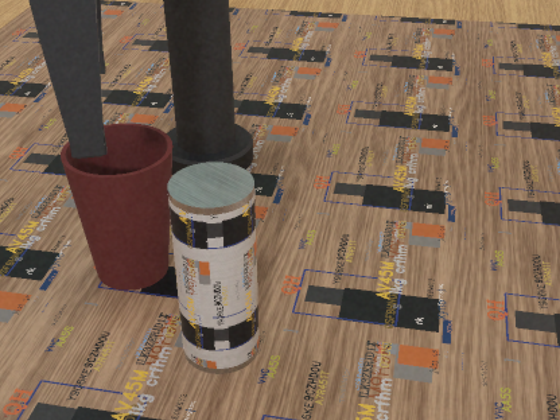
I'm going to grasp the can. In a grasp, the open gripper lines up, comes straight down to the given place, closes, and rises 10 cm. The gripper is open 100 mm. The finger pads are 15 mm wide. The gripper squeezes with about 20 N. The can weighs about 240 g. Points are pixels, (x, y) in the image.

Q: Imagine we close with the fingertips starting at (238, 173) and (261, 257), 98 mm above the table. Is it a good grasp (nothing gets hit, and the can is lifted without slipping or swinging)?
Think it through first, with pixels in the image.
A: Way in: clear.
The fingers overlap it by 36 mm from their tips.
They only catch its edge, so the first finger pushes it aside.
Answer: No
